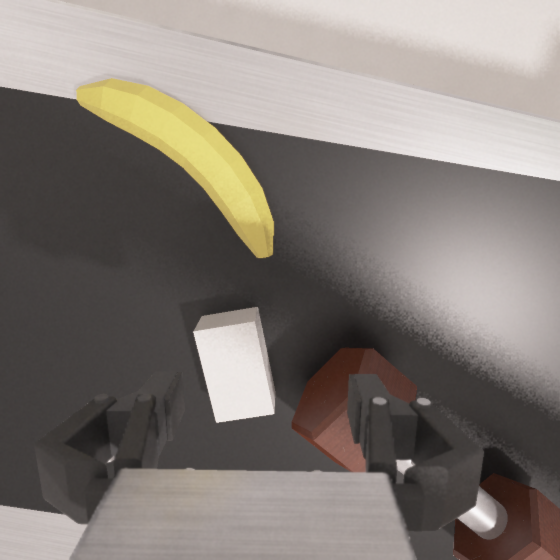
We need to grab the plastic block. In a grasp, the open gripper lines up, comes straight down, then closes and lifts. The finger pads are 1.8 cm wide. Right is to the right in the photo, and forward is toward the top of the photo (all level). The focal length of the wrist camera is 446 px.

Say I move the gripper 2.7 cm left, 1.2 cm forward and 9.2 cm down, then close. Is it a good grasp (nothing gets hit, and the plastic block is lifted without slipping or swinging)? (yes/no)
no

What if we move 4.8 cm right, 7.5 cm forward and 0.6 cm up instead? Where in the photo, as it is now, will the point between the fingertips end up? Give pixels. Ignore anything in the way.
[401, 209]

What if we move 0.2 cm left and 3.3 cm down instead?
[264, 357]

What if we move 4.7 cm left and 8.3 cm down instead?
[193, 319]

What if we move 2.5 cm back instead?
[266, 444]
